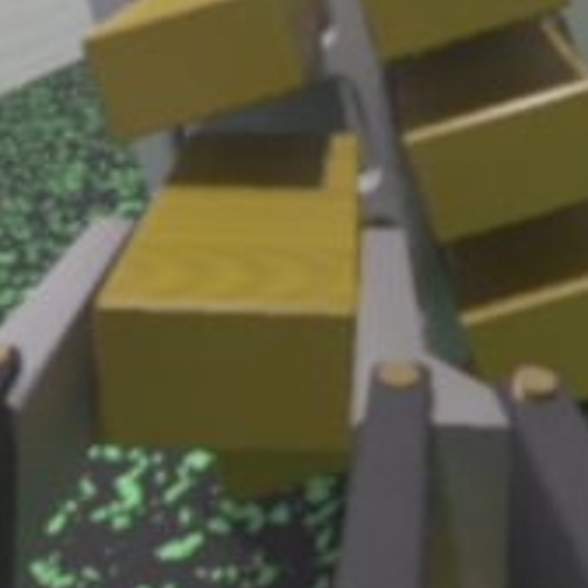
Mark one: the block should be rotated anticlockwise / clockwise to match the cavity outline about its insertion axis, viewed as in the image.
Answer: anticlockwise

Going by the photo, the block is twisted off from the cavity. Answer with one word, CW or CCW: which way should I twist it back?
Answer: CCW

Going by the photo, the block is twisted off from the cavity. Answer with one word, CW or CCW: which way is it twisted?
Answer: CW
